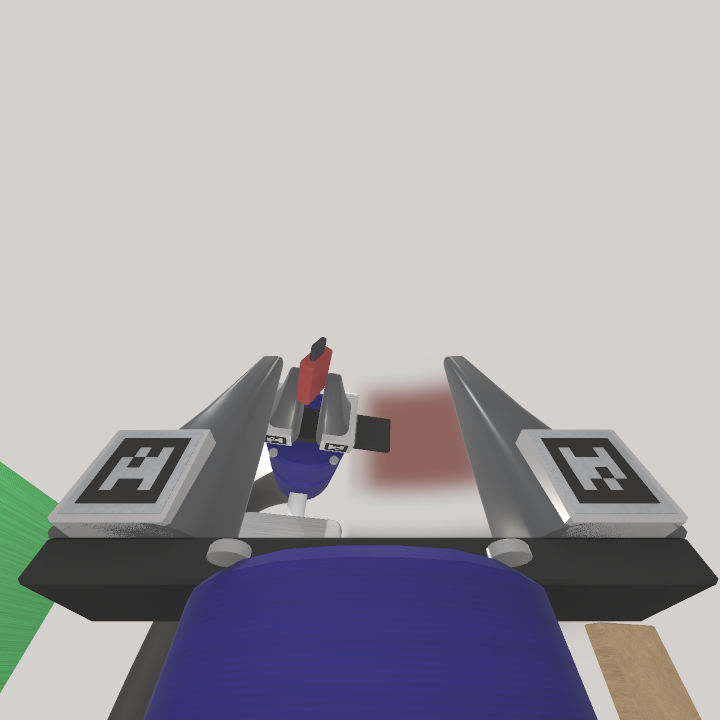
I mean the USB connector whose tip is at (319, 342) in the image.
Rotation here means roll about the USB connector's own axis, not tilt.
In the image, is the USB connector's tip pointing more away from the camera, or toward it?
Toward

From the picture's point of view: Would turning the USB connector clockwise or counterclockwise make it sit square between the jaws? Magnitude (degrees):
27° counterclockwise

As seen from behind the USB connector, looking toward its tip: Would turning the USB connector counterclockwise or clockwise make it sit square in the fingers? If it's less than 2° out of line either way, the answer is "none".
Clockwise

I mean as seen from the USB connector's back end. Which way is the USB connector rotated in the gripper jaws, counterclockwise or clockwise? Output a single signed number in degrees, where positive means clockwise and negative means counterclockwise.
-27

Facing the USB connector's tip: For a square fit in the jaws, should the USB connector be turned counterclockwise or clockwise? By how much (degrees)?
27° counterclockwise
